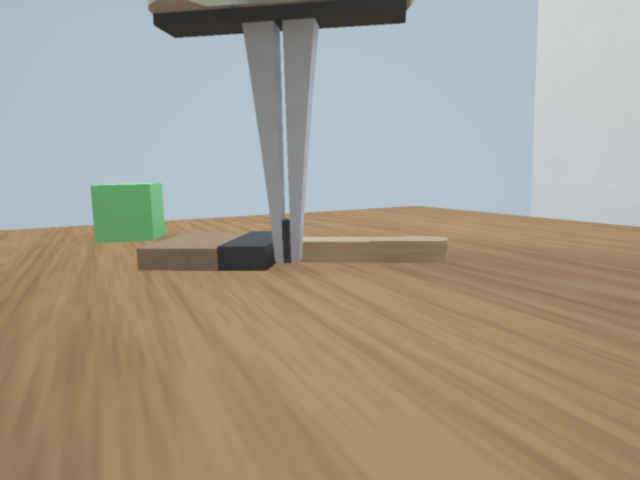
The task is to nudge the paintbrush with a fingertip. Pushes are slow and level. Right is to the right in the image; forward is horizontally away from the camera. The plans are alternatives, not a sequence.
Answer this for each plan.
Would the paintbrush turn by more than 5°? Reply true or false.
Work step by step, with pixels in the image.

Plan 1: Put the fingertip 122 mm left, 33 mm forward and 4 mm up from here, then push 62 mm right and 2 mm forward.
Center of mass: (265, 249)
Path: (82, 250) to (189, 247)
Looking along the push, its line passes 1 mm right of the center of mass.
That leaves almost no lever to turn it.
Answer: false

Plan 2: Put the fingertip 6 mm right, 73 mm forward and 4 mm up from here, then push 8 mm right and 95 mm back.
Center of mass: (265, 249)
Path: (304, 236) to (316, 262)
Looking along the push, its line passes 25 mm left of the center of mass.
Pushing on the left turns it clockwise.
Answer: true

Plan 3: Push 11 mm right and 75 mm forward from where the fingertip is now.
Center of mass: (265, 249)
Path: (288, 262) to (312, 241)
Looking along the push, its line passes 21 mm right of the center of mass.
Pushing on the right turns it counterclockwise.
Answer: true

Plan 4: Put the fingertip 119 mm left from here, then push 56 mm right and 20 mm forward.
Center of mass: (265, 249)
Path: (58, 267) to (177, 258)
The line of the push goes through the center of mass.
That leaves almost no lever to turn it.
Answer: false

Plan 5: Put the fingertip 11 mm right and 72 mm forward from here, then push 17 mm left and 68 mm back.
Center of mass: (265, 249)
Path: (312, 241) to (278, 261)
Looking along the push, its line passes 18 mm left of the center of mass.
Pushing on the left turns it clockwise.
Answer: true

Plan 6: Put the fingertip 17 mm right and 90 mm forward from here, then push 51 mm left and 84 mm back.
Center of mass: (265, 249)
Path: (321, 237) to (224, 261)
Looking along the push, its line passes 1 mm left of the center of mass.
The fingertip meets that side 67° from head-on, so it slides along it, and the force ends up left of the center of mass.
That turns it clockwise.
Answer: true

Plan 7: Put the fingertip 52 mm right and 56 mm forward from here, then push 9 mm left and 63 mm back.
Center of mass: (265, 249)
Path: (378, 243) to (374, 262)
Looking along the push, its line passes 65 mm left of the center of mass.
Pushing on the left turns it clockwise.
Answer: true

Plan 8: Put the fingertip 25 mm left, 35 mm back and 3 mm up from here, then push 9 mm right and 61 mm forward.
Center of mass: (265, 249)
Path: (227, 271) to (262, 249)
Looking along the push, its line passes 1 mm right of the center of mass.
That leaves almost no lever to turn it.
Answer: false
